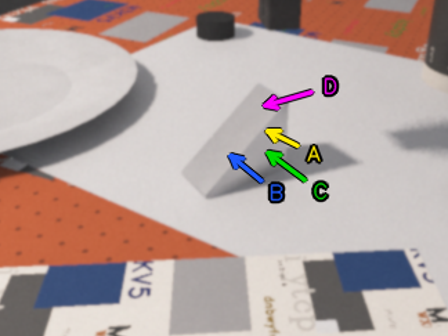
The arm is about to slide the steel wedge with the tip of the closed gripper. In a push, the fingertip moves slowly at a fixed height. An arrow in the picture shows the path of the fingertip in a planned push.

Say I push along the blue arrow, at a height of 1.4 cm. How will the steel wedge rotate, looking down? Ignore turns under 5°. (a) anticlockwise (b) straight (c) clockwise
c
